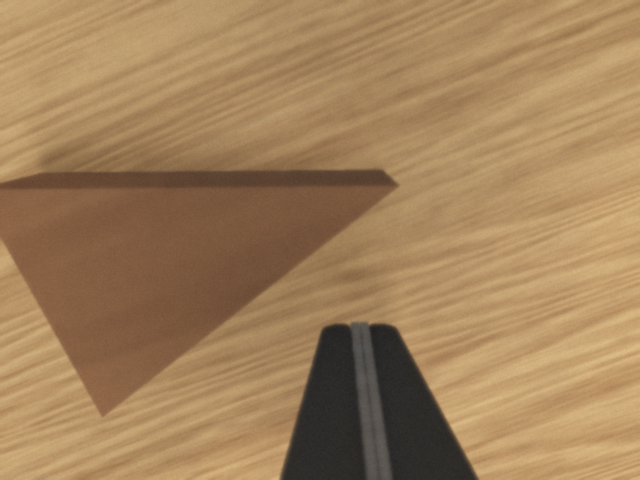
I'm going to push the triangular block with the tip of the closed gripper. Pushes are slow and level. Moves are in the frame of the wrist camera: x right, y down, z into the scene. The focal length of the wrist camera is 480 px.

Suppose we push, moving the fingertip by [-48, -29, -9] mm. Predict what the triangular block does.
It slides, and turns counterclockwise by about 30° (seen from above).

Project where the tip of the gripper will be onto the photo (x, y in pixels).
[129, 201]

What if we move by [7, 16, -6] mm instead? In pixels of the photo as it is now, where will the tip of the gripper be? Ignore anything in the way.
[395, 413]
